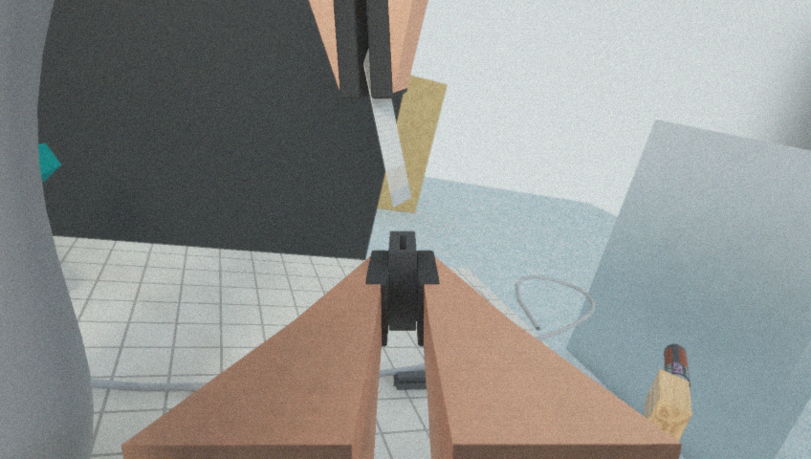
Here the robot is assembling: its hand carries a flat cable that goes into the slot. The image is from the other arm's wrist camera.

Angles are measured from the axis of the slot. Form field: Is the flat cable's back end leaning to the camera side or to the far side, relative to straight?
The back end leans 5° to the far side.
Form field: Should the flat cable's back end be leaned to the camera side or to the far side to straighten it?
The back end should be leaned 5° to the camera side.
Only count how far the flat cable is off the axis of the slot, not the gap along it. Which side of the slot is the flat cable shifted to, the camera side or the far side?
The far side, 2.1 mm.
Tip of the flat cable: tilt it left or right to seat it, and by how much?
Left by 11°
